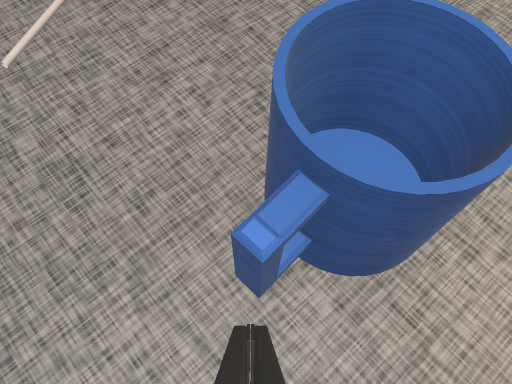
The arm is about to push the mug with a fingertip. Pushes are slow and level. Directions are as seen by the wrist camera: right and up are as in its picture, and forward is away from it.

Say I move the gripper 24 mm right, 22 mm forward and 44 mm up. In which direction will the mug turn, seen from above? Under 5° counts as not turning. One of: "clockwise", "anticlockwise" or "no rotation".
clockwise

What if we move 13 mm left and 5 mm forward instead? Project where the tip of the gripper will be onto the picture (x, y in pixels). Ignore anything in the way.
(215, 338)

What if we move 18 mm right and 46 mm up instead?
(301, 216)

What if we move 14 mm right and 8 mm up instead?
(290, 321)
